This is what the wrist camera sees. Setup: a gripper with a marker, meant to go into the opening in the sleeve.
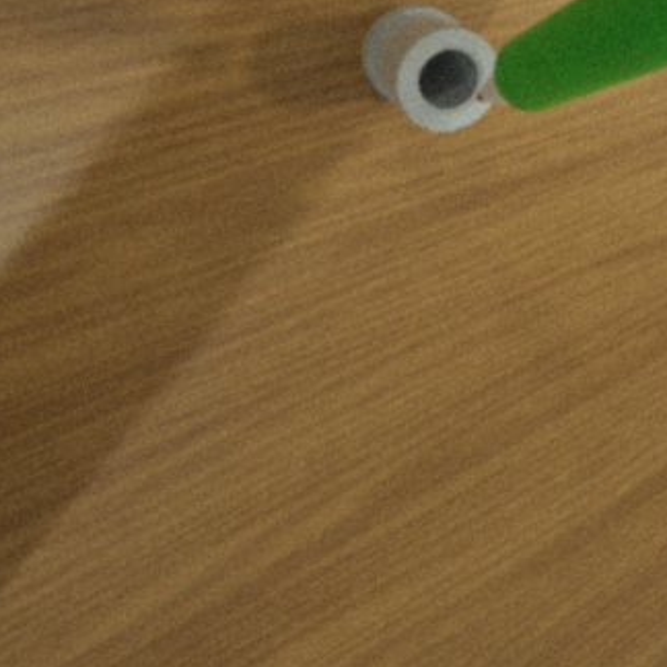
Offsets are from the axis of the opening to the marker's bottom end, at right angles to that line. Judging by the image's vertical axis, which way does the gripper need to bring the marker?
Down
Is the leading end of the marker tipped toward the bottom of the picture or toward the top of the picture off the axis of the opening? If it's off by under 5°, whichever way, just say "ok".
down
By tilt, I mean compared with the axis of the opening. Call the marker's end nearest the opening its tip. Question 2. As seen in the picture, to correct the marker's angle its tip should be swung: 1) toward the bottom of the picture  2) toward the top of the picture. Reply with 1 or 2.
2
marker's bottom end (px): (479, 97)
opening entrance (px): (450, 80)
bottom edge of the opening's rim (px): (451, 110)
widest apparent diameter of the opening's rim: 64 px
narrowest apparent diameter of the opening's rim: 57 px
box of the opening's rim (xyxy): [419, 50, 479, 110]
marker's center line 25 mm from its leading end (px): (508, 83)
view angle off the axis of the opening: 19°
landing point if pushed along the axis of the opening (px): (450, 76)
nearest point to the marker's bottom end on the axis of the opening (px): (478, 102)
